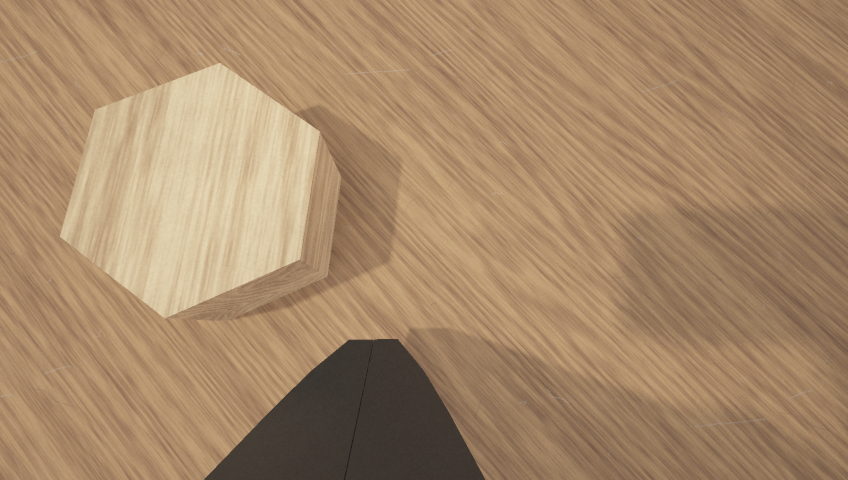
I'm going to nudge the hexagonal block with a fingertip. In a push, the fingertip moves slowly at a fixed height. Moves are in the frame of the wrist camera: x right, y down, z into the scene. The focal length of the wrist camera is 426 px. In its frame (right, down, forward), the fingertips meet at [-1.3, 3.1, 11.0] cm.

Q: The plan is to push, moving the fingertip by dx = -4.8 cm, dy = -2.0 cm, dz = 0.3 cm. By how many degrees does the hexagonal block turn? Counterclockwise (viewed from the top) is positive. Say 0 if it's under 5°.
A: -25

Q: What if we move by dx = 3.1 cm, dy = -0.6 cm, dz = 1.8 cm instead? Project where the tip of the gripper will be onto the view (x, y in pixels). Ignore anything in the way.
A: [483, 321]

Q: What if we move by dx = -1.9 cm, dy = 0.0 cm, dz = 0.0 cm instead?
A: [302, 358]

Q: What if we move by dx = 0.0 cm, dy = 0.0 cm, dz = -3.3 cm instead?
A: [354, 407]

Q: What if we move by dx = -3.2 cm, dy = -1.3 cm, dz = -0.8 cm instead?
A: [236, 312]
